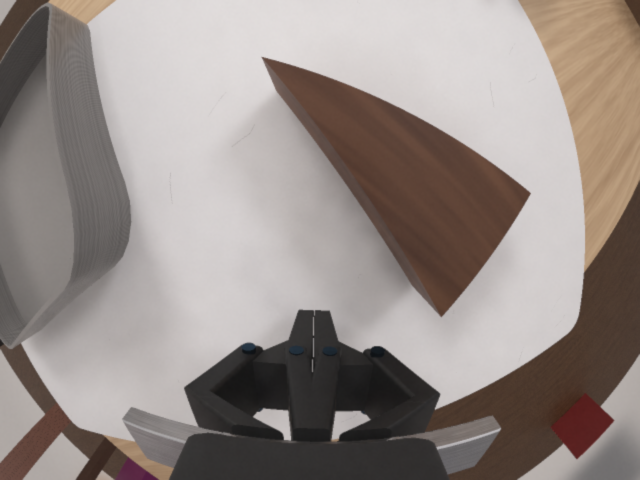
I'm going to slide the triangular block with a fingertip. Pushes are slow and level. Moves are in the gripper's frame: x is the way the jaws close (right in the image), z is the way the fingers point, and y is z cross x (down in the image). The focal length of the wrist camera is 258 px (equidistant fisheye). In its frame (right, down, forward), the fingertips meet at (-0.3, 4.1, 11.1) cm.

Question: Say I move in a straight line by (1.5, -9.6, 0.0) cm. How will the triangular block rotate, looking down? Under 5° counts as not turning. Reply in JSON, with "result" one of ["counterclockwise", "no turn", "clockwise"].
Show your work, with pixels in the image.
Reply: The push goes from (313, 331) to (356, 106).
In the image, it goes mostly up.
The center of mass is at (414, 188).
The push's line passes left of the center of mass.
Pushing up, left of the center of mass, turns it clockwise.
Answer: {"result": "clockwise"}

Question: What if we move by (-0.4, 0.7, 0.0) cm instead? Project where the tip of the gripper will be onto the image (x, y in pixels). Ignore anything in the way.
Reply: (305, 344)

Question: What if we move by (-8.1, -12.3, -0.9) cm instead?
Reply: (142, 61)

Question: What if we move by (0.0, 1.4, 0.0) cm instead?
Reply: (313, 357)
